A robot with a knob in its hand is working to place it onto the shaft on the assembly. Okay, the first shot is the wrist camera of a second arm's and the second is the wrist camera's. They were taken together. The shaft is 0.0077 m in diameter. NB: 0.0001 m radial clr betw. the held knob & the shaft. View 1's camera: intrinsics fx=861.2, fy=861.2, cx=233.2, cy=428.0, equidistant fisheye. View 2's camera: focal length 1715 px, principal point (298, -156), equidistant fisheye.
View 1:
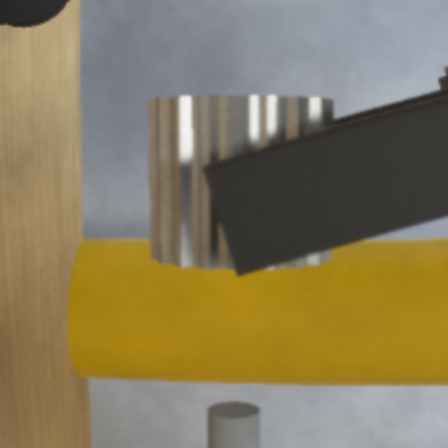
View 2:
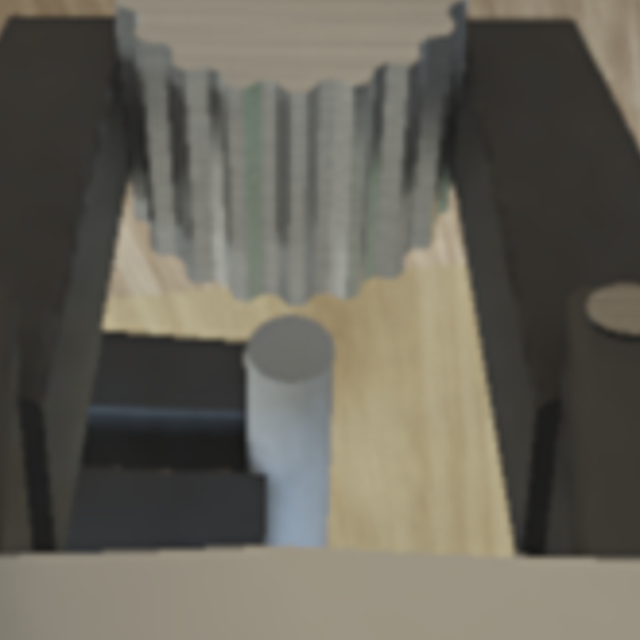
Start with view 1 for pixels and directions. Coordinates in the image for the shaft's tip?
(233, 409)

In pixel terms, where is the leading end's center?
(241, 255)

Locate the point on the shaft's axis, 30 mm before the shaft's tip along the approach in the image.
(233, 202)

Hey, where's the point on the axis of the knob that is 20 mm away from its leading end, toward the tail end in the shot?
(241, 111)

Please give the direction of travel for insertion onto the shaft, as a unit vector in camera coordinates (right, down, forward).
[0.00, 0.94, 0.34]

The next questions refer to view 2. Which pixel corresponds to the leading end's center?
(290, 183)

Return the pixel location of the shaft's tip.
(290, 348)

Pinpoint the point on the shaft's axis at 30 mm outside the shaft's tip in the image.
(292, 105)

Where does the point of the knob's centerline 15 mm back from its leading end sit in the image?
(290, 40)

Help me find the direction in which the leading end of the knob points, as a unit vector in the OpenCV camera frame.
[-0.01, 0.82, 0.58]

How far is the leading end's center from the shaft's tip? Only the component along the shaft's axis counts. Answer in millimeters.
22.5 mm

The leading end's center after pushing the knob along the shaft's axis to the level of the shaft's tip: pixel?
(289, 357)

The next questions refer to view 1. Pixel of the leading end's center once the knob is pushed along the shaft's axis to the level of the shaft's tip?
(241, 410)

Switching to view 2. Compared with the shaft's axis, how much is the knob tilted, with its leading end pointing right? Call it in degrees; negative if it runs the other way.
0.0

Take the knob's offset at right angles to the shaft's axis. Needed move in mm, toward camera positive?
-1.1 mm

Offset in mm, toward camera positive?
1.1 mm

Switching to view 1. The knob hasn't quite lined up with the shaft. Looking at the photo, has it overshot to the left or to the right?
It has overshot to the right.

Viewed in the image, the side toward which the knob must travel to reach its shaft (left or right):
Left
